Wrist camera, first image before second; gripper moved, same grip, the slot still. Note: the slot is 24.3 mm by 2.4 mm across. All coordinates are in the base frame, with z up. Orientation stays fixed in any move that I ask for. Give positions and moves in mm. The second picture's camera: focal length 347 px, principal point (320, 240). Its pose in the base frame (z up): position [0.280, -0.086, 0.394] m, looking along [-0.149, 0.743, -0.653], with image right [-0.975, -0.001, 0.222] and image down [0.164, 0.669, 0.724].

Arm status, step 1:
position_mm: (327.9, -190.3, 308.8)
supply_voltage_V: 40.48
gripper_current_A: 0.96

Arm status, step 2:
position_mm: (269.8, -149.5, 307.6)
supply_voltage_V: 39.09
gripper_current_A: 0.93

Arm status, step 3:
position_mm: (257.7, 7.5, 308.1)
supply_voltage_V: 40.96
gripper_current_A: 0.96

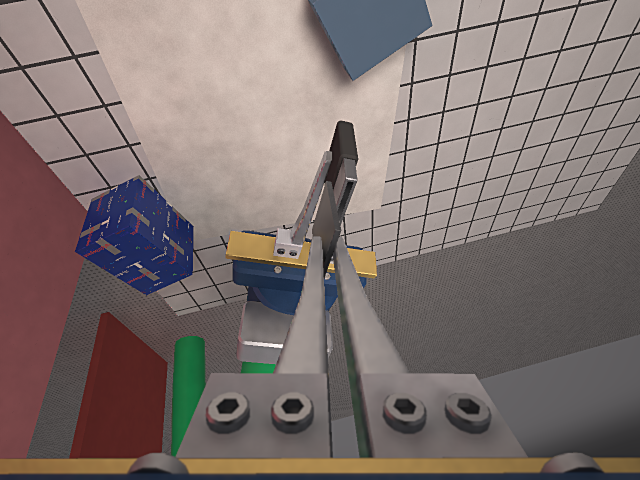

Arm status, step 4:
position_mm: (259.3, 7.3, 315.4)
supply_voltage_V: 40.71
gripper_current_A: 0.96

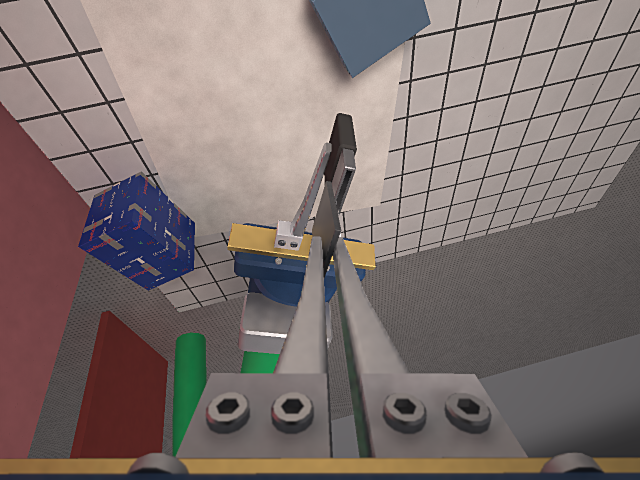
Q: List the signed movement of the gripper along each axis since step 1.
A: (-68.6, 197.6, 6.6)
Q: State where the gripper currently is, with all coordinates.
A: (259.3, 7.3, 315.4)
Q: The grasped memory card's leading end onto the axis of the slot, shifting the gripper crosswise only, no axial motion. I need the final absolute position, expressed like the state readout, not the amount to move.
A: (250.5, 9.0, 317.4)
